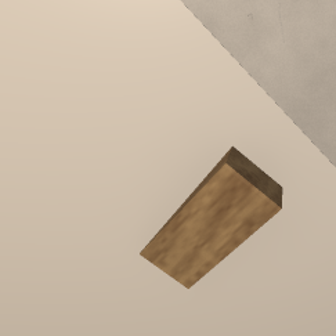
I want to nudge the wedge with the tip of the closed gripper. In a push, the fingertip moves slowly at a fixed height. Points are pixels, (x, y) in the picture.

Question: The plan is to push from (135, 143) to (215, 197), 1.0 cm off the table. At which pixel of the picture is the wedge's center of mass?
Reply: (220, 213)

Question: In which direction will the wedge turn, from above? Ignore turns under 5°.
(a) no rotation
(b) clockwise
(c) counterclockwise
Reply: b
